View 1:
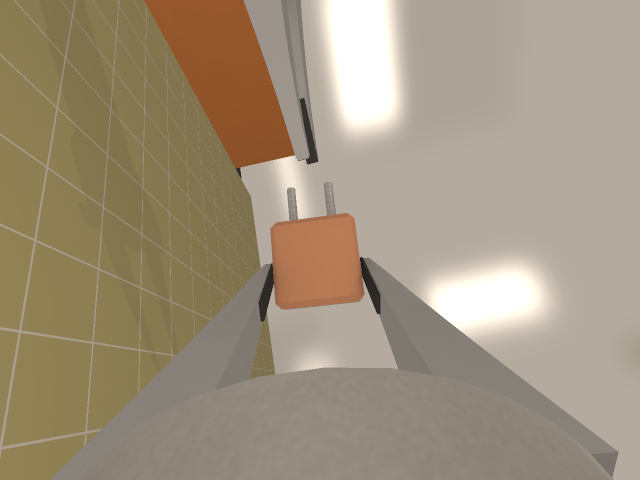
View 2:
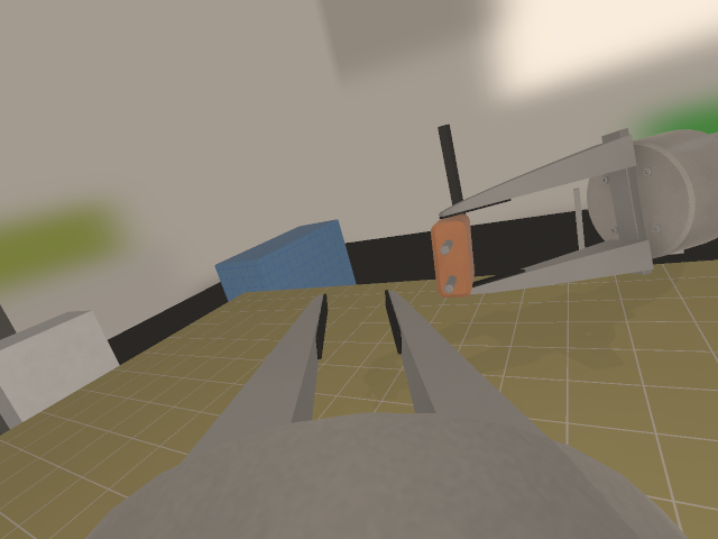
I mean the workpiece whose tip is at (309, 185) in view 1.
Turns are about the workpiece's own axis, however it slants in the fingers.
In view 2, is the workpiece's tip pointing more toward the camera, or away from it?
Toward
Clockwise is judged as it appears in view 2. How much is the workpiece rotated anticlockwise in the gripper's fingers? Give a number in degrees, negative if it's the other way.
-7
